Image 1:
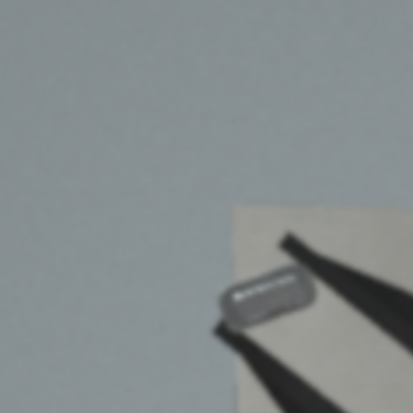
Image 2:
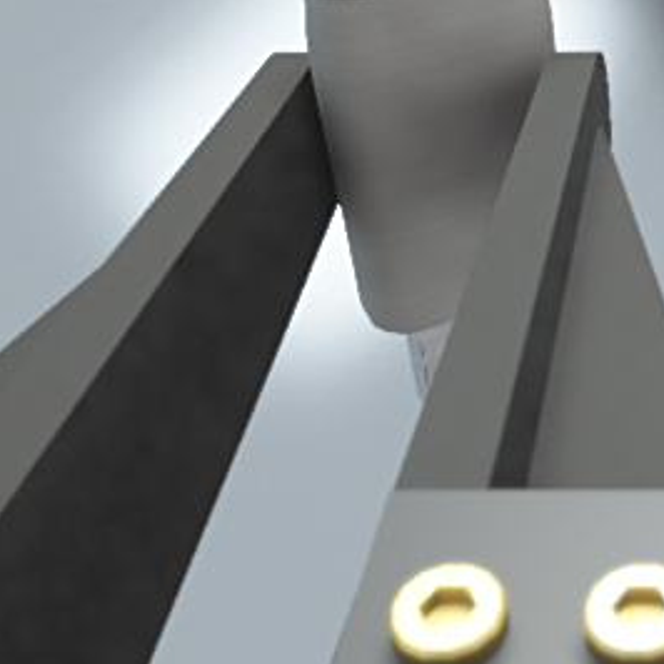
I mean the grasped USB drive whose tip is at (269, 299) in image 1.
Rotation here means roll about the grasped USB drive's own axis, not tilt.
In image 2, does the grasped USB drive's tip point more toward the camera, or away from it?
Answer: away
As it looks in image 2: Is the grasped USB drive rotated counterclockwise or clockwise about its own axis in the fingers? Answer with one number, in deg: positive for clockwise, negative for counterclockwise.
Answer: -32
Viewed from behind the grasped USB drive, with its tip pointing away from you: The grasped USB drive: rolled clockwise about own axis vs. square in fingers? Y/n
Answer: no
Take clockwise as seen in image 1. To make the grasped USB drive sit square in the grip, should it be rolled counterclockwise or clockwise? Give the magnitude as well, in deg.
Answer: counterclockwise, 32°
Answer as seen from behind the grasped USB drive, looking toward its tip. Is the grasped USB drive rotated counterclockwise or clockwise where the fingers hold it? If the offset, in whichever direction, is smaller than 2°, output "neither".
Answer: counterclockwise
